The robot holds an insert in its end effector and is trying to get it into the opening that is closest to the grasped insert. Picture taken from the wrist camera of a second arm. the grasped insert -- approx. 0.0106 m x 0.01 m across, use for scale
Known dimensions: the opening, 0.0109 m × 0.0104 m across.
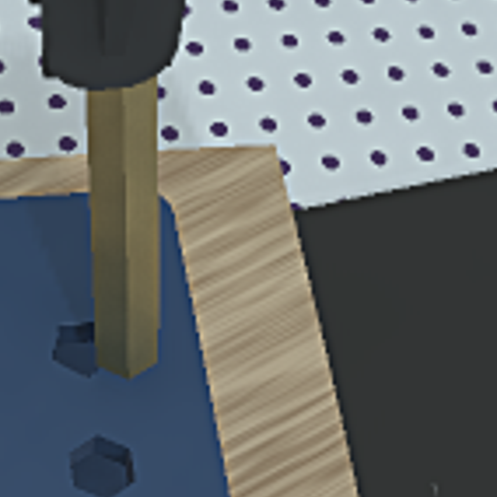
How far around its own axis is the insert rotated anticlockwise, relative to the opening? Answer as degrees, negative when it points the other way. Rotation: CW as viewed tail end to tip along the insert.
-6
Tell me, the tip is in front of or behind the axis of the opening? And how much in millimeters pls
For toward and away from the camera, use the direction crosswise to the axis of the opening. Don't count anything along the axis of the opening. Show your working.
Tip at (126, 356), opening at (82, 347)
Gap along the axis ≈ 1.8 mm
Pushed straight in, it lands at (125, 361)
Its miss has a component of 2.4 px toward the viewer
Scale that way ≈ 5.1 px/mm
Offset = 2.4 / 5.1 = 0.5 mm
=> In front, 0.5 mm
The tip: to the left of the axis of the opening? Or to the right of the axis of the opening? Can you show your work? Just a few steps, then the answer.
Tip at (126, 356), opening at (82, 347)
Gap along the axis ≈ 1.8 mm
Pushed straight in, it lands at (125, 361)
Its miss has a component of 44.5 px to the right
Scale that way ≈ 5.85 px/mm
Offset = 44.5 / 5.85 = 7.6 mm
=> Right
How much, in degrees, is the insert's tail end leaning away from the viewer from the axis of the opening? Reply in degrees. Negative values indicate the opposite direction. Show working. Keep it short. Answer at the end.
Tip at (126, 356)
50 mm back along its center line: (121, 127)
If it were straight, that would be at (170, 191)
The difference has a component of 59.2 px away from the viewer
At about 5.48 px/mm, that's 59.2 / 5.48 = 10.8 mm
Its tail end leans asin(10.8 / 50) = 12° that way, so its tip points toward the viewer
=> 12
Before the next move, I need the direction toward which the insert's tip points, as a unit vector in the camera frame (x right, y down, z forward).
[0.12, 0.62, 0.77]
